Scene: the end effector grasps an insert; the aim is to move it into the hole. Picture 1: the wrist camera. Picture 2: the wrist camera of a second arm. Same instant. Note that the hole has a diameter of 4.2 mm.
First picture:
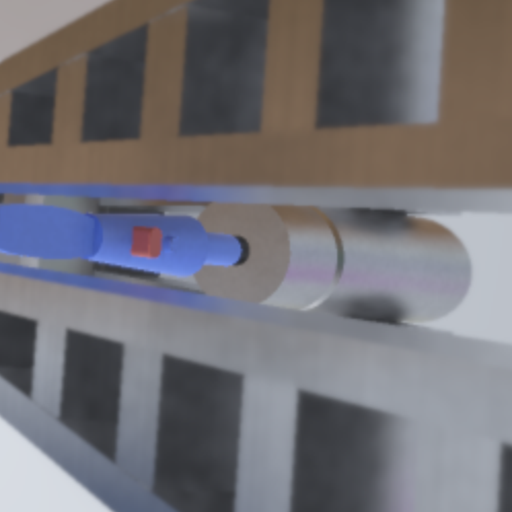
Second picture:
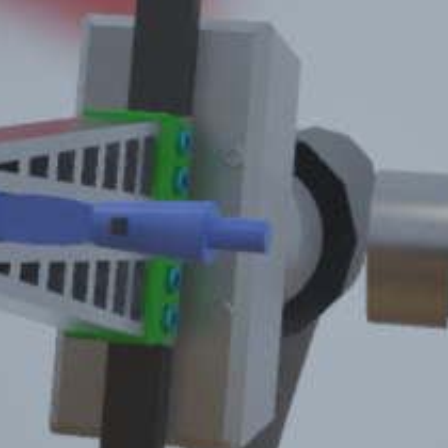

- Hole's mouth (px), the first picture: [235, 250]
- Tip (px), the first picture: [227, 250]
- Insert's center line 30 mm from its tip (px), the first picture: [10, 228]
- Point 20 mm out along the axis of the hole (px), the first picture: [112, 237]
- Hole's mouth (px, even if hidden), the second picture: [374, 246]
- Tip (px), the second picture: [268, 237]
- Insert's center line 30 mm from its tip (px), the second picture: [18, 218]
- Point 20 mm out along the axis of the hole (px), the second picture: [180, 232]
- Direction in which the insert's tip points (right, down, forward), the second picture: [0.99, 0.07, -0.12]
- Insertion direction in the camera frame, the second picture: [0.99, 0.07, -0.12]
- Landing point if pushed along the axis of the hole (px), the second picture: [383, 245]
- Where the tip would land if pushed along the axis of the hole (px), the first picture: [312, 259]
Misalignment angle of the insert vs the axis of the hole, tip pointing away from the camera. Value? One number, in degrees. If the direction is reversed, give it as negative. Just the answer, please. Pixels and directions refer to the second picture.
0
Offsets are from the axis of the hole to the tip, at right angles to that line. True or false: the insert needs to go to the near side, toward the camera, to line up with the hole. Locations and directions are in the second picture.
True
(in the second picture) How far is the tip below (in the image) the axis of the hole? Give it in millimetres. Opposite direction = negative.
-0.1
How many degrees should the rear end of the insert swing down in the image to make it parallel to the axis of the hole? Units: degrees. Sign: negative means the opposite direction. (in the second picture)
0
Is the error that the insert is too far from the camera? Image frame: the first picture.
No
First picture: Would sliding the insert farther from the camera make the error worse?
No
